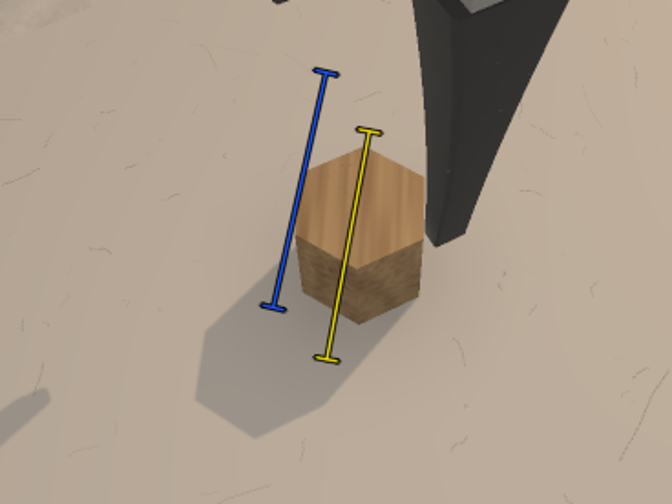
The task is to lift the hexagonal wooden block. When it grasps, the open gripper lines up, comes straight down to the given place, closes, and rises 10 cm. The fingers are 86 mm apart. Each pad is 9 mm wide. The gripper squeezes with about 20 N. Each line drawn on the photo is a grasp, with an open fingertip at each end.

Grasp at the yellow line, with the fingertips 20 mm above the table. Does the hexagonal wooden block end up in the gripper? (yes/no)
yes
